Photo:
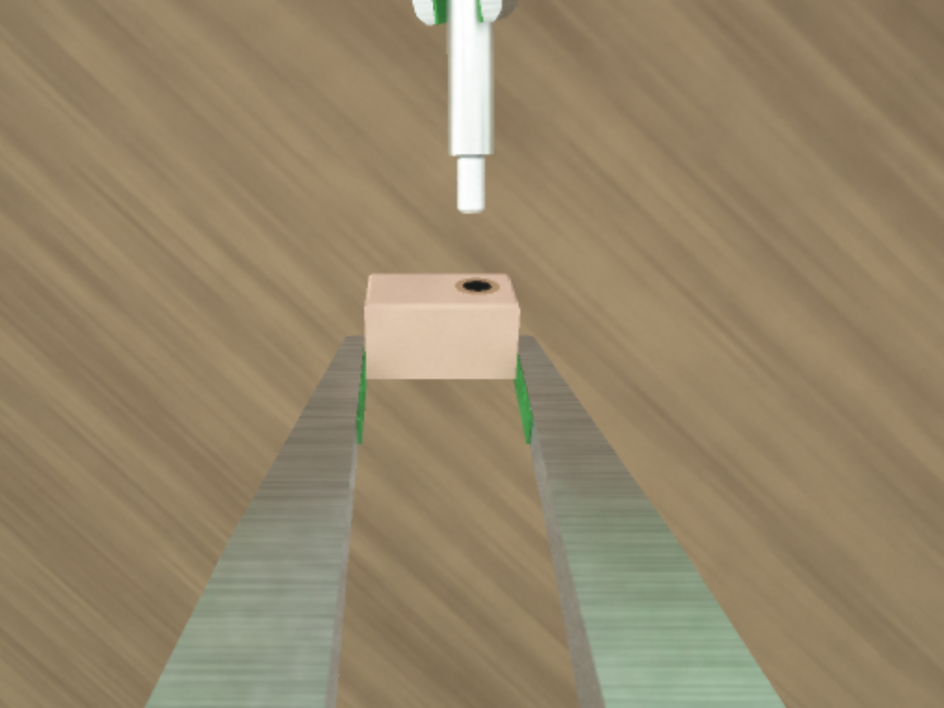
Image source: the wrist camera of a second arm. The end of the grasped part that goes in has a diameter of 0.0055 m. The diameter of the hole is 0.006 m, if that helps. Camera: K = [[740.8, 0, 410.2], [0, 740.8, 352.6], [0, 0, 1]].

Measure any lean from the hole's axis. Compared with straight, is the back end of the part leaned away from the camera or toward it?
Away from the camera
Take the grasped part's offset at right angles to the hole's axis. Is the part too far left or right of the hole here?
left
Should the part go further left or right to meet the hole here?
right
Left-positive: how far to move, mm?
-1.8 mm
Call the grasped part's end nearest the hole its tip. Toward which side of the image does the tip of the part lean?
Right
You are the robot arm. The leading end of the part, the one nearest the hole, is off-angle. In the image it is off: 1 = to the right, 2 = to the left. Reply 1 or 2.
1
